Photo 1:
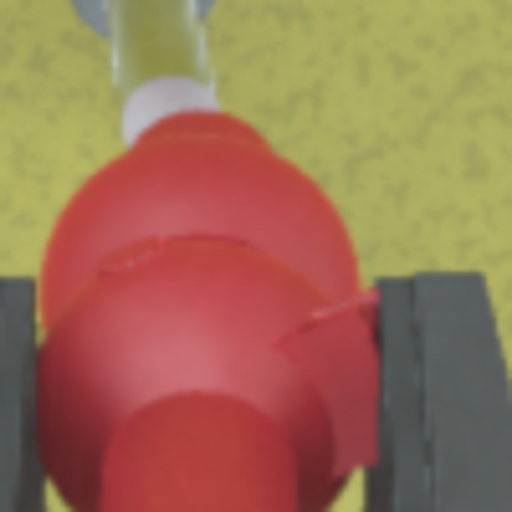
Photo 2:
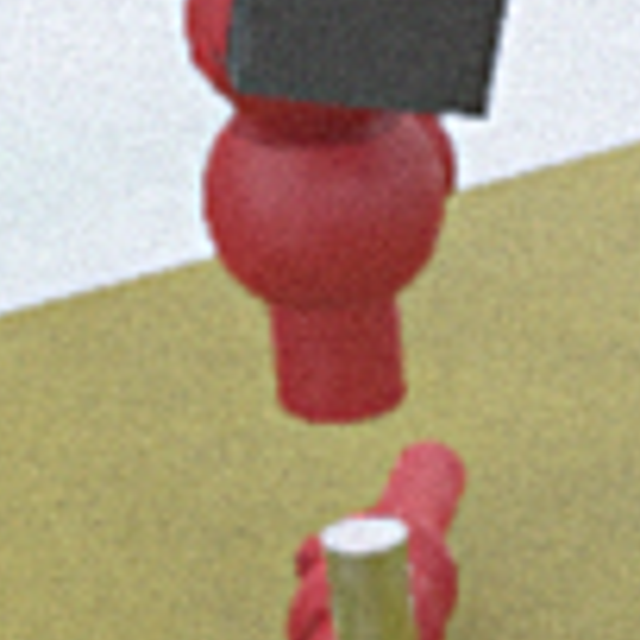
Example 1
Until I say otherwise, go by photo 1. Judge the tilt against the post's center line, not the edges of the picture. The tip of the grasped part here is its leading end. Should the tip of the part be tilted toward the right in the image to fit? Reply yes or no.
no

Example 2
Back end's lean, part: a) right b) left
b

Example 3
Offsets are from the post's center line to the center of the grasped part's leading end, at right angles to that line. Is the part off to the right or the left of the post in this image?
The right
